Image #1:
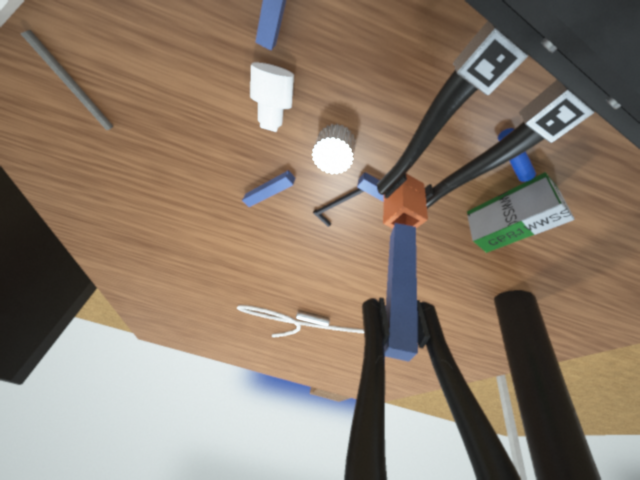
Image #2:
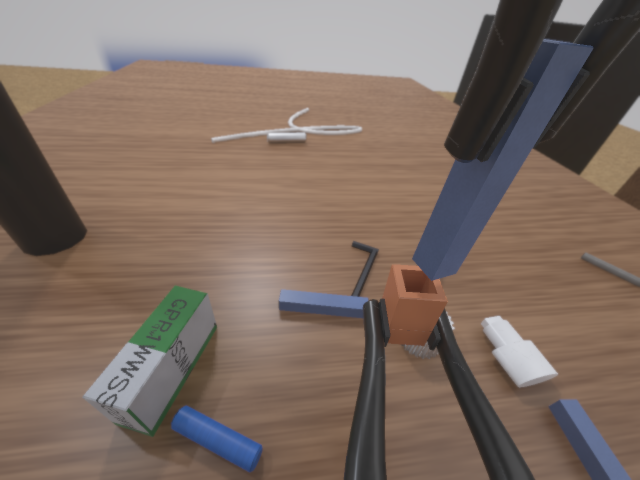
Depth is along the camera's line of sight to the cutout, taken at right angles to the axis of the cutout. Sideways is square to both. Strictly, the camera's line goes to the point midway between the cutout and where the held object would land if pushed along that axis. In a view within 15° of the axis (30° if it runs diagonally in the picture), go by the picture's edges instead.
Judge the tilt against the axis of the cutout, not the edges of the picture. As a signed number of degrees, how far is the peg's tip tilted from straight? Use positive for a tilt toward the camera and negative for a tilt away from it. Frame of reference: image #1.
-2.5°
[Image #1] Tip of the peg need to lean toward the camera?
Yes
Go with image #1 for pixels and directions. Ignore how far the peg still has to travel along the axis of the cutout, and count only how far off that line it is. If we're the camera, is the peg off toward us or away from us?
toward us
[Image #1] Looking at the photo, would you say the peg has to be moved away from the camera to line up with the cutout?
Yes
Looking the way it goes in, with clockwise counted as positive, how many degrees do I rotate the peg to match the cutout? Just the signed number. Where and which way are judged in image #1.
+25.1
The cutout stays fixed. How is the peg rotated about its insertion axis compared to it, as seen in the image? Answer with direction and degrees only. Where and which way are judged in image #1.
counterclockwise 25.1 degrees
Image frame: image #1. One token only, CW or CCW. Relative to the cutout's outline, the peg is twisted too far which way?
CCW
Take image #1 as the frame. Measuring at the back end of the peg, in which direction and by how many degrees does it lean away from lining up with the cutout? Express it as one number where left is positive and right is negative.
+2.5°
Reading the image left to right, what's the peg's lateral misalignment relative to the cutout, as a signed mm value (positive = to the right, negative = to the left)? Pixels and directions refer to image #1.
-1.5 mm
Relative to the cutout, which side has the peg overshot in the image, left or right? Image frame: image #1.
Left
